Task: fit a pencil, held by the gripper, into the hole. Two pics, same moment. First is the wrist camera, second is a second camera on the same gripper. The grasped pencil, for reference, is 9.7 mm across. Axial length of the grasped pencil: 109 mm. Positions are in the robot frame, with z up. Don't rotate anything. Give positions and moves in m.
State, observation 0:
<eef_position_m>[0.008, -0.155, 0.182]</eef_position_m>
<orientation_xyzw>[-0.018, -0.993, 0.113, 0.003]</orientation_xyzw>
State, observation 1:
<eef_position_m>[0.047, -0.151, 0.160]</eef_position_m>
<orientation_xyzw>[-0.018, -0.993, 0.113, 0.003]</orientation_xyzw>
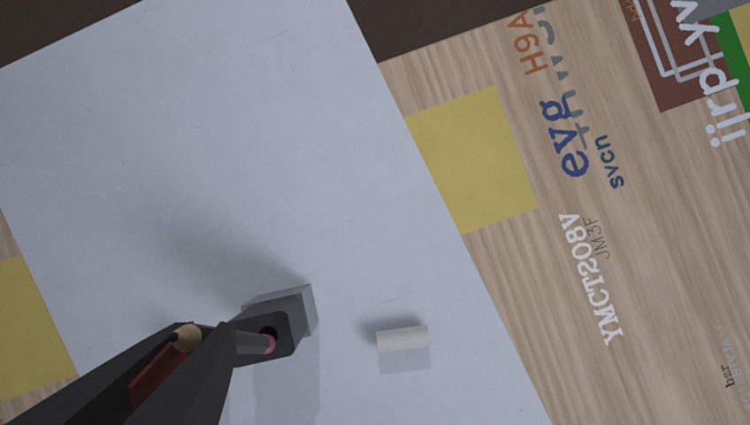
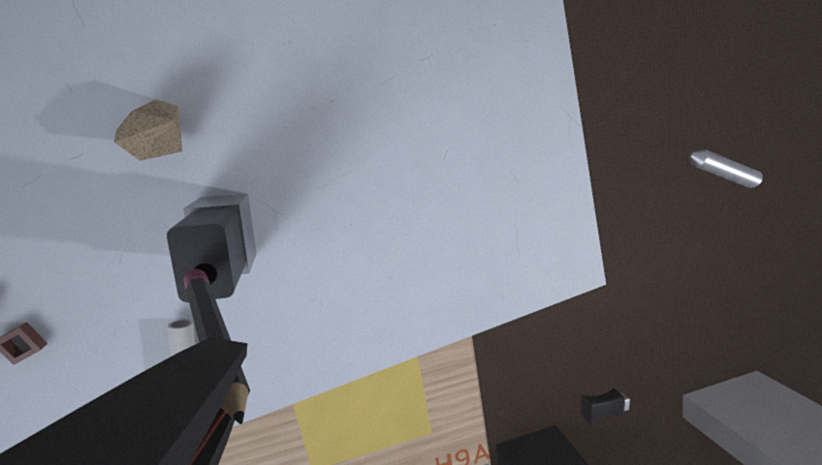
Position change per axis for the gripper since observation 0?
[0.039, 0.004, -0.022]
